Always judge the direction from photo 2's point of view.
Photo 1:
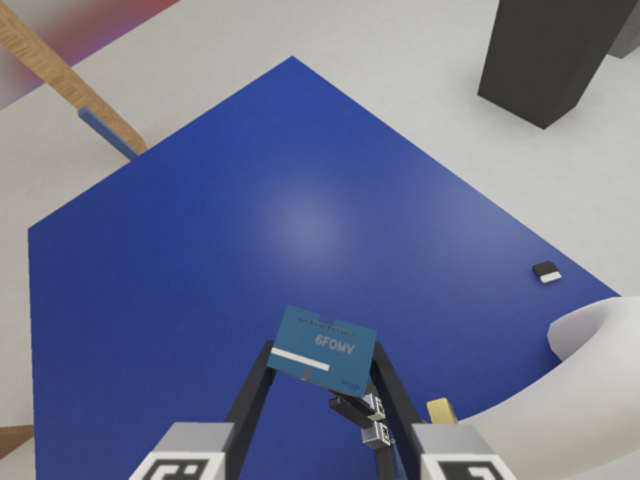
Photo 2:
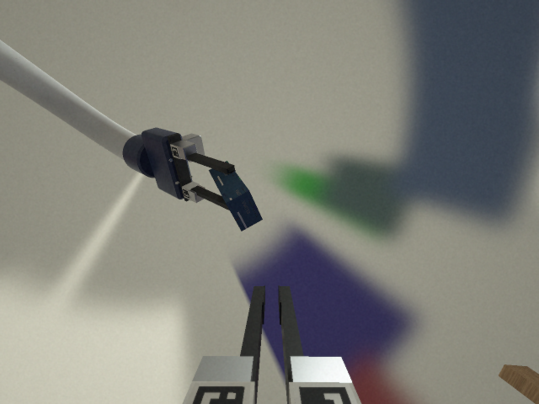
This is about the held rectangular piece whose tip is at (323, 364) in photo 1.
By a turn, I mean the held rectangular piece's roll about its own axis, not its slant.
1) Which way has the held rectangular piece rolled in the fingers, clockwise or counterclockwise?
Counterclockwise
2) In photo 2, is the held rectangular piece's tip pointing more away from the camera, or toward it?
Toward
